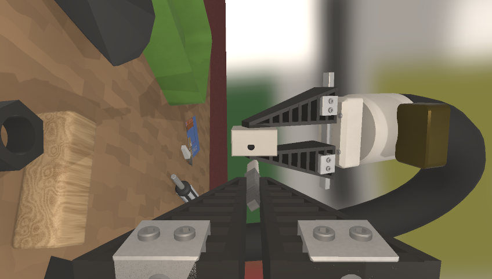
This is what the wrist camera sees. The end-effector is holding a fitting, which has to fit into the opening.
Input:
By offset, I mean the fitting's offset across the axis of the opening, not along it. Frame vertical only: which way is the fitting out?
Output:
Toward the bottom

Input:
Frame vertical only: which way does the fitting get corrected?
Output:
Toward the top

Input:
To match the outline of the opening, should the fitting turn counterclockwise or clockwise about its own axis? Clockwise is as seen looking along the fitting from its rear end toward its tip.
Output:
Clockwise

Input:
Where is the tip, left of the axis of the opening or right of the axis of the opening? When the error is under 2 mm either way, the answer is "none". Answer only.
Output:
none
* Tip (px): (252,162)
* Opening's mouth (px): (251,146)
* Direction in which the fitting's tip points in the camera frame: [0.02, -0.17, 0.98]
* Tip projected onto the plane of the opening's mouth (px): (252,150)
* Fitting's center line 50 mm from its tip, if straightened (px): (252,187)
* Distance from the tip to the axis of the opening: 3.2 mm
